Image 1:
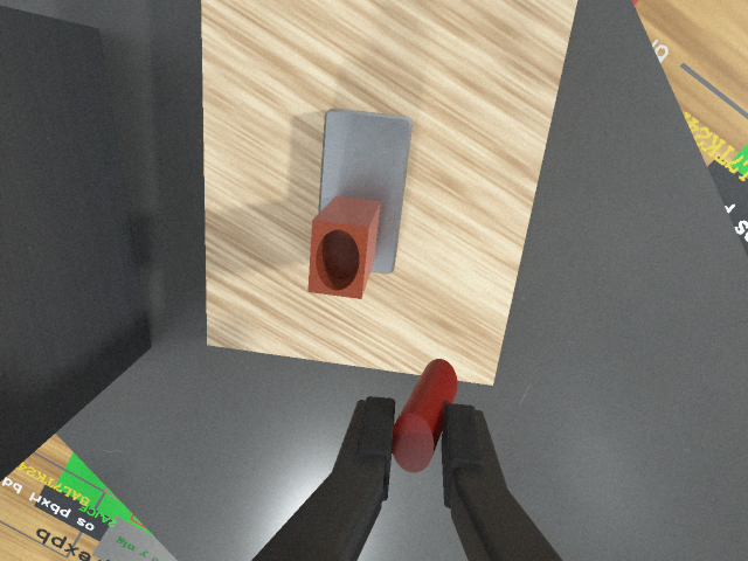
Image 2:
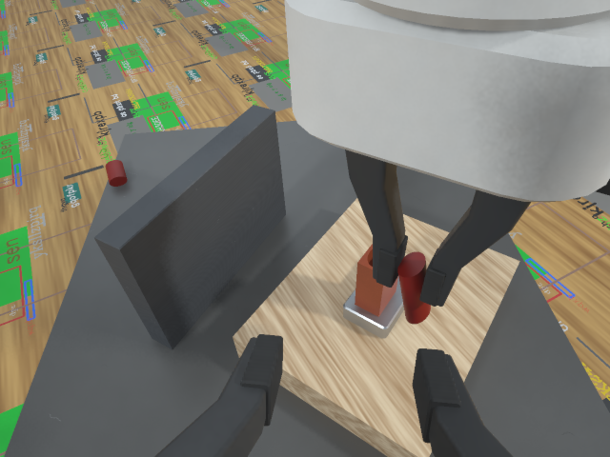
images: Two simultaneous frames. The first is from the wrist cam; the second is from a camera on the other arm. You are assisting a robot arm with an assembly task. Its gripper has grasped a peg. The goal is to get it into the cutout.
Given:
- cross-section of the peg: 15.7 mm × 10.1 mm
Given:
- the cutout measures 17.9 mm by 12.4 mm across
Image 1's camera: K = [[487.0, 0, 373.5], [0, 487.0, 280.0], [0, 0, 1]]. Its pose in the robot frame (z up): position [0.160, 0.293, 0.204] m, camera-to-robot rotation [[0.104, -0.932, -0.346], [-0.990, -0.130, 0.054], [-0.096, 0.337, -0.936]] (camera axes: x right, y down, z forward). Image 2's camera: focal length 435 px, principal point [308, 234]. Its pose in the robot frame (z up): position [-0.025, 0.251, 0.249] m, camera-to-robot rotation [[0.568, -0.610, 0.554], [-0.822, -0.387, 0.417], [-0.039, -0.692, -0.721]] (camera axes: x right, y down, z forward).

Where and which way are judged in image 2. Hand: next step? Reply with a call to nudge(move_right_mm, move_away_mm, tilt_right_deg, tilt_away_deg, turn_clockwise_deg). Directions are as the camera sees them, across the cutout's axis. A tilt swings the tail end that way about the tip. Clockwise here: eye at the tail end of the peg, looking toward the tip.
nudge(-21.8, 37.4, 14, -5, 4)

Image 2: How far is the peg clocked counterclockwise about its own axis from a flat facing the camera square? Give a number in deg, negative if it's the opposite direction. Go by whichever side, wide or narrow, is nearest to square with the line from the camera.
-27
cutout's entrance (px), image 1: [337, 260]
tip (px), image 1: [439, 384]
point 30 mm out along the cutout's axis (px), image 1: [315, 300]
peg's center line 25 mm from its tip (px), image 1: [415, 435]
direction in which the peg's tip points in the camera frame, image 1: [0.34, -0.29, 0.90]
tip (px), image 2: [418, 310]
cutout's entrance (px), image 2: [380, 255]
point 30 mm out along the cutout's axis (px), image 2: [385, 214]
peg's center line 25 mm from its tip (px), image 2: [412, 269]
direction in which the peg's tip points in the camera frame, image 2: [0.24, 0.77, 0.59]
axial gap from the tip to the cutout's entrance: 10.7 mm
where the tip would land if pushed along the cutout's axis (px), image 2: [414, 323]
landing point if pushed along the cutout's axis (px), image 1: [438, 364]

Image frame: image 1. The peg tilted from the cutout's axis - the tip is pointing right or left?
right
